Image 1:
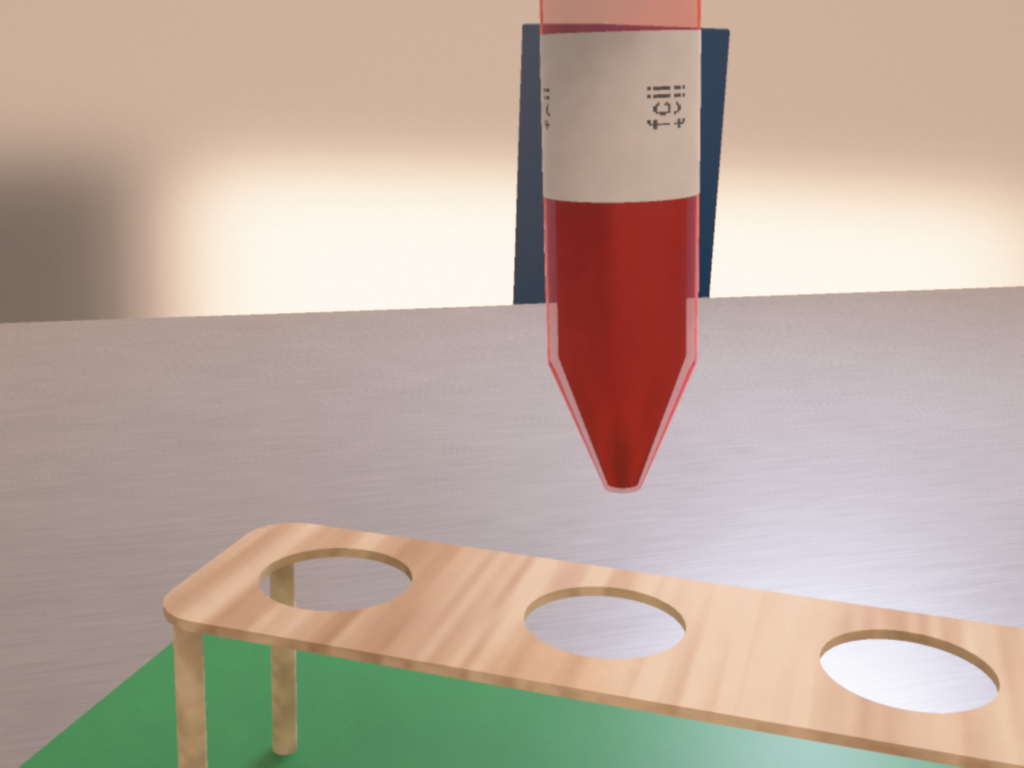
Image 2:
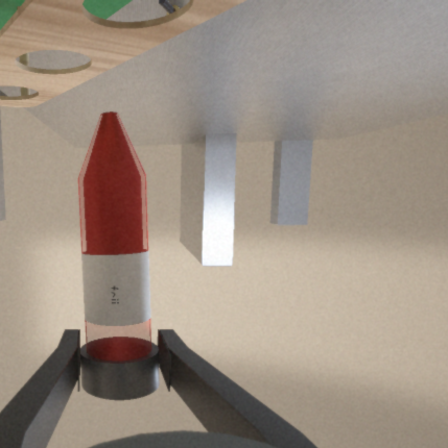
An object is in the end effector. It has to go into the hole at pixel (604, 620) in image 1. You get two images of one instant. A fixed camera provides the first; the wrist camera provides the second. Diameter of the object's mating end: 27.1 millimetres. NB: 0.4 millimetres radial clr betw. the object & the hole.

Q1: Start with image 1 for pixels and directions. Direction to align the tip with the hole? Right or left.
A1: left
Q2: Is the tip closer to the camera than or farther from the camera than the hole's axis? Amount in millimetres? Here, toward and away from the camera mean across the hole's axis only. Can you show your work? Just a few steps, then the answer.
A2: Image 1: tip at (622, 487), hole at (604, 620)
Image 2: tip at (109, 113), hole at (53, 63)
Let g be the gap along the axis, d the offset away from image 1's camera, and s the offset to the right in image 1
s ≈ 1.8 mm
In image 1 it looks 24.4 mm out along the axis: 0.9 g + 0.43 d = 24.4
In image 2 it looks 21.0 mm across the axis (right is positive): 0.97 d - 0.25 s = 21.0
Solving: g = 16.5 mm, d = 22.1 mm
Answer: farther, 22.1 mm
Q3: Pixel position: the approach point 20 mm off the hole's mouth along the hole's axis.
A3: (611, 511)
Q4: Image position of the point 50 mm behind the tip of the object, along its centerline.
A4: (621, 217)
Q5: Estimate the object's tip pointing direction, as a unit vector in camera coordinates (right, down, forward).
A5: [0.03, 0.97, 0.25]
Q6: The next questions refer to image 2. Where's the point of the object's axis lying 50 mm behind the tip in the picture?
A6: (114, 241)
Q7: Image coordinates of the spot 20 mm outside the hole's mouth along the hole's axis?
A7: (55, 120)
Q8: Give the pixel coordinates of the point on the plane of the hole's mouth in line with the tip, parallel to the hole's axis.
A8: (108, 69)
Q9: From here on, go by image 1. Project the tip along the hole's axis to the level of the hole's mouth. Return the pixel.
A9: (617, 569)
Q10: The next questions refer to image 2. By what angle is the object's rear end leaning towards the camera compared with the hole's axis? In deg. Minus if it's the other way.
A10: 3
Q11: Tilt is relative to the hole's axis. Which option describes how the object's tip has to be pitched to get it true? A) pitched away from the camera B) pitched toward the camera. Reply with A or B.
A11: B
